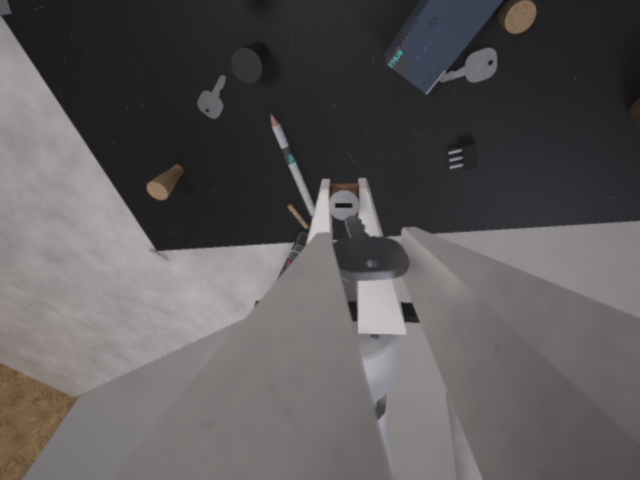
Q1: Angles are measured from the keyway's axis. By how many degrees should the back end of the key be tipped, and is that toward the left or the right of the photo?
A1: 7°, toward the left.
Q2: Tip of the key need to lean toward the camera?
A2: No
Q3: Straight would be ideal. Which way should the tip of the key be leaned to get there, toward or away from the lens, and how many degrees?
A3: Away from the lens, 5°
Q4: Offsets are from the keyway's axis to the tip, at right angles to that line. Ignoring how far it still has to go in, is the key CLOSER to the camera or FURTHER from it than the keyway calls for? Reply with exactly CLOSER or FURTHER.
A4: FURTHER
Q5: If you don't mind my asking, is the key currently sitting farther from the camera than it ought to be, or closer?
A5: farther
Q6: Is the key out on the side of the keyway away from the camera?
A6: Yes
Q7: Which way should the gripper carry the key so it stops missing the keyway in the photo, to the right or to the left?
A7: It should carry it to the left.
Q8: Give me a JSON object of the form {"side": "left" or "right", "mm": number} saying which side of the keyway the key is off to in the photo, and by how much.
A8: {"side": "right", "mm": 3.9}
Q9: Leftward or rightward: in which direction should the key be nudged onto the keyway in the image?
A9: Leftward
